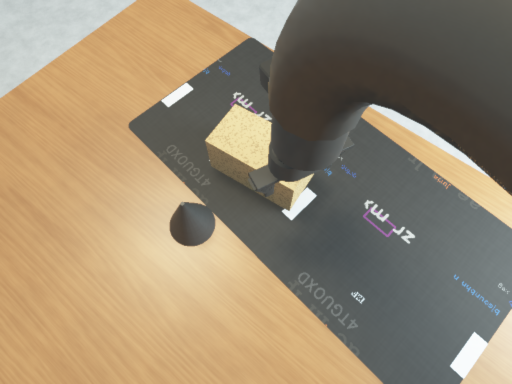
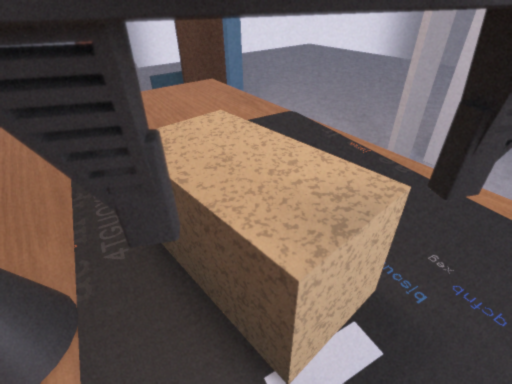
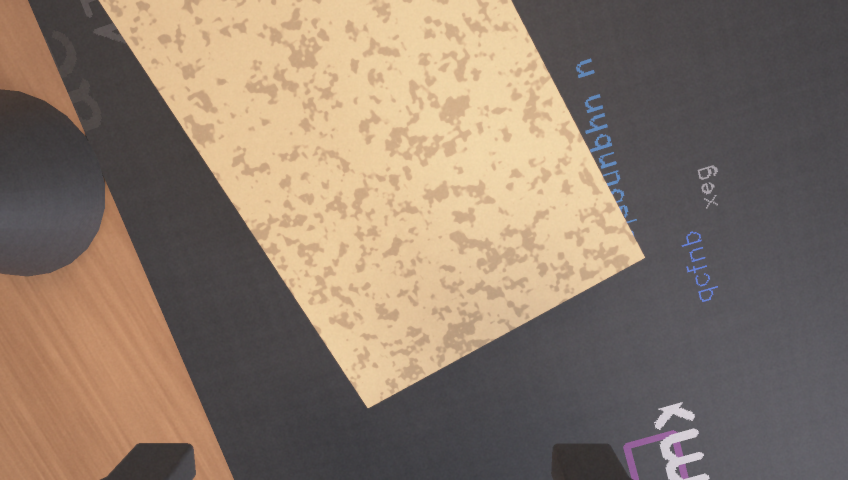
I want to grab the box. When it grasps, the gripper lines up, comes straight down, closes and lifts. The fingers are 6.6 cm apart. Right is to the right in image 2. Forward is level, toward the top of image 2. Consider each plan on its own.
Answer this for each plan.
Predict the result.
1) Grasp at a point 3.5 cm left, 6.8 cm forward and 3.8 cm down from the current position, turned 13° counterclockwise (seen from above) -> A finger hits the box on the way in.
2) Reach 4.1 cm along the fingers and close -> It slips out as the fingers close.
